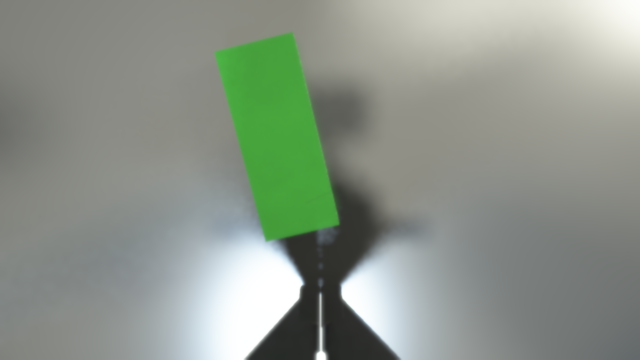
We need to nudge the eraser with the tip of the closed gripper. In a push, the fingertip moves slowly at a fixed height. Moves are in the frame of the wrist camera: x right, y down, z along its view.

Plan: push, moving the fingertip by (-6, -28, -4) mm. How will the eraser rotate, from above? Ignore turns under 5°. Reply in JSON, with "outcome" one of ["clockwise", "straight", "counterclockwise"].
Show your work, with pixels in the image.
The push goes from (320, 298) to (299, 212).
In the image, it goes mostly up.
The center of mass is at (280, 139).
The push's line passes through the center of mass.
Pushing up, through the center of mass, slides it with almost no turn.
Answer: {"outcome": "straight"}

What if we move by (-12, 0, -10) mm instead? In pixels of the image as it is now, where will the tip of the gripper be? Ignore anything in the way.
(279, 307)

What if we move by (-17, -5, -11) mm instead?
(263, 290)
